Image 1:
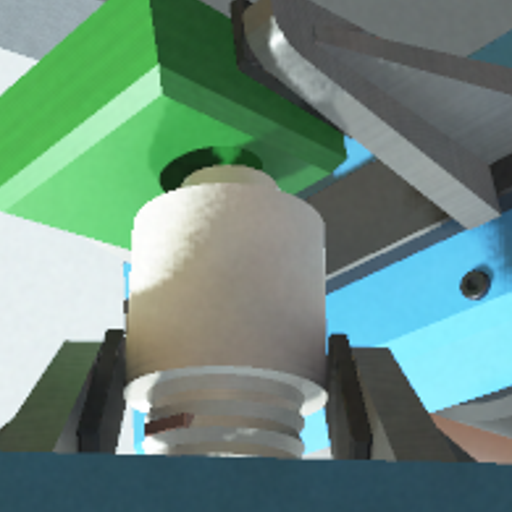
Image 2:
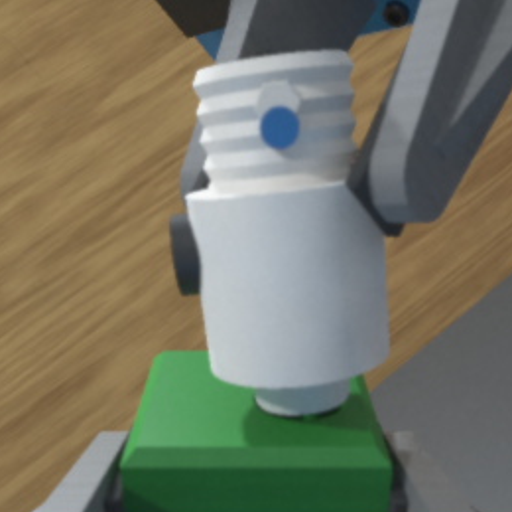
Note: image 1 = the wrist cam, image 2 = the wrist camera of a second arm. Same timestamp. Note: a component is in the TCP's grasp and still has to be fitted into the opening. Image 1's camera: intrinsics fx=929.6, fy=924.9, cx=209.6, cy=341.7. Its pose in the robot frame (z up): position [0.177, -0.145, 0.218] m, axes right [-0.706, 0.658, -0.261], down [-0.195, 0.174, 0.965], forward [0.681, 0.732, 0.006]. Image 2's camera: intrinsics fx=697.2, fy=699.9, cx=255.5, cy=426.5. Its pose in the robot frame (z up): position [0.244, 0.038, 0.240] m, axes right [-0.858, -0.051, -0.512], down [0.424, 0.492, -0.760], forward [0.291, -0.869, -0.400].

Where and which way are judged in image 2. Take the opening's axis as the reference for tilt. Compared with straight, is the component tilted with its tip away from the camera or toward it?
It's tilted with its tip toward the camera.
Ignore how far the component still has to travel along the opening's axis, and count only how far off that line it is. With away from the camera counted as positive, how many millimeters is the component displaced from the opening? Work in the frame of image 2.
-3.0 mm
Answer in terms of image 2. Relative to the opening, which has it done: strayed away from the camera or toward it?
toward
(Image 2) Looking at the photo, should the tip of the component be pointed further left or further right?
It should be pointed further left.
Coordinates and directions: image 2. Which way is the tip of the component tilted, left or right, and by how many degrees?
Right, 7.0 degrees
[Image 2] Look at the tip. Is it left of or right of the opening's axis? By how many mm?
0.5 mm right
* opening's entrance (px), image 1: (211, 175)
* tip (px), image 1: (229, 190)
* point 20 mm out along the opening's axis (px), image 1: (232, 309)
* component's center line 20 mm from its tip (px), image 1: (226, 325)
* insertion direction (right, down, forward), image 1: [-0.14, -0.93, 0.34]
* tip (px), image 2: (302, 397)
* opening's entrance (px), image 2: (299, 397)
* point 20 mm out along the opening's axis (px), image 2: (303, 269)
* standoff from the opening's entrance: 1.6 mm
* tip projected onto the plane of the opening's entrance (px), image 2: (302, 407)
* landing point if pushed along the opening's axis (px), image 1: (227, 180)
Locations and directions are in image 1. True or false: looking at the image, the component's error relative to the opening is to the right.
True
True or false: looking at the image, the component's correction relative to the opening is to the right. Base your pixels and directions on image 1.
False
